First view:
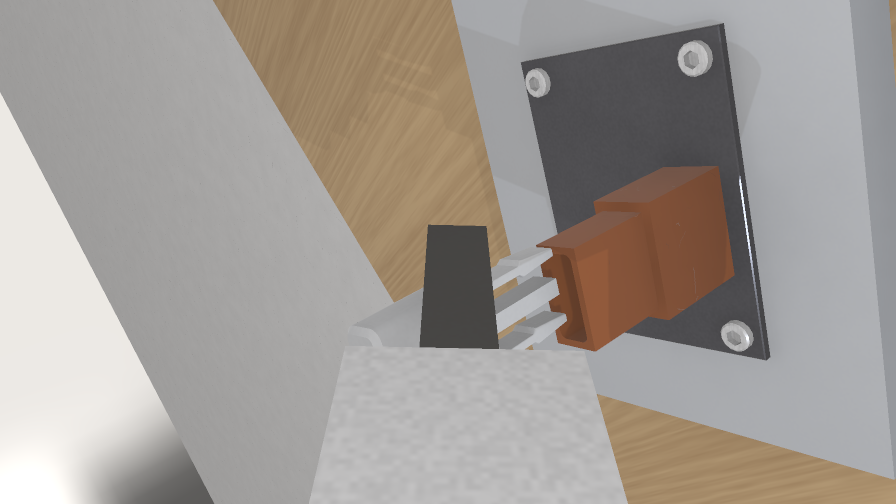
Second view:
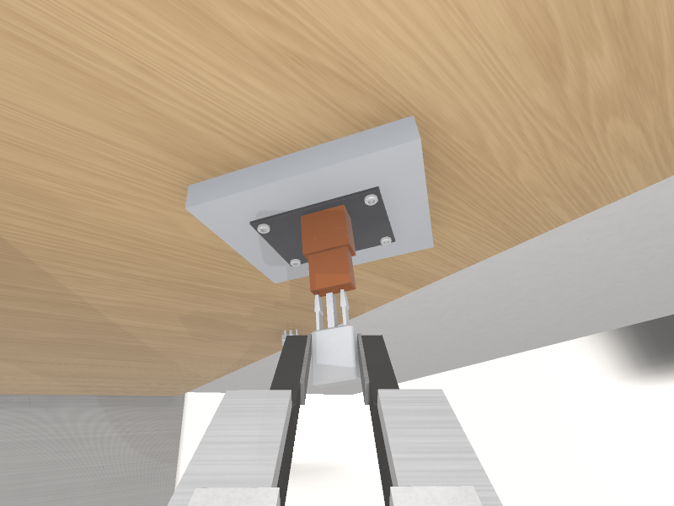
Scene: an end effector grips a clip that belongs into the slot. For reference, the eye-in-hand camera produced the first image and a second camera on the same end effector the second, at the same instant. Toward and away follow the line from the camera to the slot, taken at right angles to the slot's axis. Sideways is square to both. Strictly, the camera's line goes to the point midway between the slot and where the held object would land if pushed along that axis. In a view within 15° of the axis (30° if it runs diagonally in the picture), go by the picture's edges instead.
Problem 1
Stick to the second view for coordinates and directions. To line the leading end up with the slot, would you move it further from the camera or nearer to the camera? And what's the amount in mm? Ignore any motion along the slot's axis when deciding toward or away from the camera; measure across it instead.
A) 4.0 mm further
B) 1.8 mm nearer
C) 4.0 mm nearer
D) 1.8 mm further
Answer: C

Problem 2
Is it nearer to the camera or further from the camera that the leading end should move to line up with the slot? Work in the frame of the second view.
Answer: Nearer

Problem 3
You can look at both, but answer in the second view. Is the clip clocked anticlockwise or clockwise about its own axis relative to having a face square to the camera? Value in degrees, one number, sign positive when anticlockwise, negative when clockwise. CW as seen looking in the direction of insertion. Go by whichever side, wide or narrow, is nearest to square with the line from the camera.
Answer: 17

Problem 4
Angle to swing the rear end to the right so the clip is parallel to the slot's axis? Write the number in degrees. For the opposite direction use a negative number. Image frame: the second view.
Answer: 1

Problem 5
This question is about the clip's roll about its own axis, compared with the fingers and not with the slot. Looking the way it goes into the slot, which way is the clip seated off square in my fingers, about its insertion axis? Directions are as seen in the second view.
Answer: Counterclockwise

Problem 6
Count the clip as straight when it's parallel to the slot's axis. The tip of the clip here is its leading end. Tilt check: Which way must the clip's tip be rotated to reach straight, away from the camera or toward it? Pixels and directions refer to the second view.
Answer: The tip must be rotated 4° toward the camera.

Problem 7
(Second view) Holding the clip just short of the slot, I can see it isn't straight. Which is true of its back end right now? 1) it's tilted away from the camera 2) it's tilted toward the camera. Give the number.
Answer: 2

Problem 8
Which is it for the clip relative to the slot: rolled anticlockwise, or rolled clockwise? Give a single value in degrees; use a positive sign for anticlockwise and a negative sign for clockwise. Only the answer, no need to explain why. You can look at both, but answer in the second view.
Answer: 0
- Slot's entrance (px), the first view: (565, 298)
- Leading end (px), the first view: (548, 284)
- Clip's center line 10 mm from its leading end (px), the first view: (513, 305)
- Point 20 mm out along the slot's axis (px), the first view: (487, 343)
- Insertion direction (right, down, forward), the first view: [0.76, -0.36, 0.55]
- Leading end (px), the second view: (330, 294)
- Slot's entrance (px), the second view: (333, 290)
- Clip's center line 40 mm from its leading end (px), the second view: (336, 378)
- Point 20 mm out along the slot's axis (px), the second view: (337, 330)
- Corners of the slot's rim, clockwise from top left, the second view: (314, 291), (349, 283), (352, 288), (318, 296)
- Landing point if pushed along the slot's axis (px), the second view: (330, 293)
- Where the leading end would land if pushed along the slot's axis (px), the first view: (549, 283)

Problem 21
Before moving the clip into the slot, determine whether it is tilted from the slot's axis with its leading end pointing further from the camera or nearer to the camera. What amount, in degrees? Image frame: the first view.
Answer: Further, 4°

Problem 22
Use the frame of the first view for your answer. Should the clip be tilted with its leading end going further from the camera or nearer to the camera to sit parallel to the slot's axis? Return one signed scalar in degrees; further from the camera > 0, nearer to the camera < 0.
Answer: -4
